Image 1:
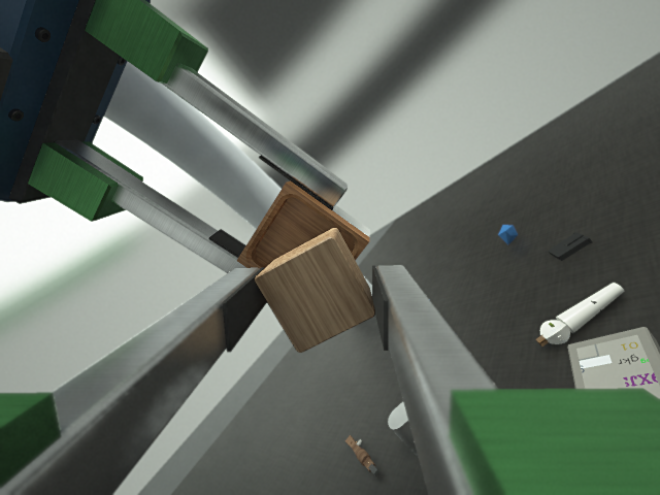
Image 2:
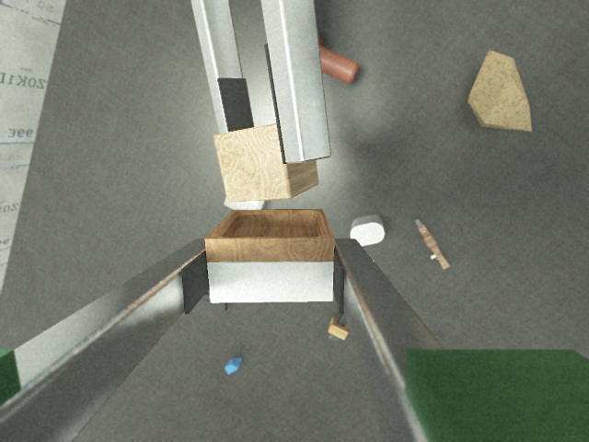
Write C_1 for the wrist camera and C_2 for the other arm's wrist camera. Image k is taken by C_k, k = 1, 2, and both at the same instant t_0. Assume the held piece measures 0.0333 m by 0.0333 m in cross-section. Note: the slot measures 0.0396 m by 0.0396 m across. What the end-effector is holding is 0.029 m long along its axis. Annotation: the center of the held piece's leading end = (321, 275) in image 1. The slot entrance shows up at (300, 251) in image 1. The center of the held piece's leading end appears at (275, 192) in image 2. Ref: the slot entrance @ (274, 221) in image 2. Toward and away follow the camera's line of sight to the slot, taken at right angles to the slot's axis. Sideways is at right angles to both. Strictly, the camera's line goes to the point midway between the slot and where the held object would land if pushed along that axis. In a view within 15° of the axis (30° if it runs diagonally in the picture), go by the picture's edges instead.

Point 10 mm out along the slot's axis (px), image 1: (295, 258)
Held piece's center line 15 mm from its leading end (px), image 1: (318, 285)
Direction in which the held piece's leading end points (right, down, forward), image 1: [0.02, -0.17, 0.98]
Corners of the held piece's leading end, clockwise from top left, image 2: (227, 202), (265, 188), (319, 184), (290, 199)
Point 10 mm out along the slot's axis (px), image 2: (274, 198)
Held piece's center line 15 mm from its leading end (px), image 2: (270, 161)
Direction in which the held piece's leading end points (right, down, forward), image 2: [0.14, 0.95, 0.27]
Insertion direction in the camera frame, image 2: [0.00, 0.96, 0.27]
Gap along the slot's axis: 10.2 mm
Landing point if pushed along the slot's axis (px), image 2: (276, 213)
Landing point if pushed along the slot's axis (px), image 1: (325, 268)
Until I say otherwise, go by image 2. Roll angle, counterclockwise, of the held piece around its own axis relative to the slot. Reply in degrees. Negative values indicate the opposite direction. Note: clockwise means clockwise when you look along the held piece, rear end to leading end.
-26
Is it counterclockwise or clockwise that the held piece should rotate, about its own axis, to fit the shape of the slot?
Counterclockwise
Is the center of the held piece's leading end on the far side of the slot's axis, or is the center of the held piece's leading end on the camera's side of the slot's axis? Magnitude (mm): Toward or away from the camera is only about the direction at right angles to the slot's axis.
14.0 mm to the far side
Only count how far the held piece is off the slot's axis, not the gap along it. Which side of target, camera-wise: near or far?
Far.
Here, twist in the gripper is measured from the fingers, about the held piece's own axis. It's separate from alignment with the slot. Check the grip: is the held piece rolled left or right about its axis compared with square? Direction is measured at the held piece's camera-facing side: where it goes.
Right
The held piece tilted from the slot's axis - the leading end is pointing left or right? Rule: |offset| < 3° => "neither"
Right
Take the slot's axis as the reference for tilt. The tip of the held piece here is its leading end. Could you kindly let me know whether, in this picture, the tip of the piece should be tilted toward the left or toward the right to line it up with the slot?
The tip should be tilted toward the left.
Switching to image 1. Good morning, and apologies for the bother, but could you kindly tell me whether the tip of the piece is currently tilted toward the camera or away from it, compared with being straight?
Away
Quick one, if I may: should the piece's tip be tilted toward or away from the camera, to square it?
Toward
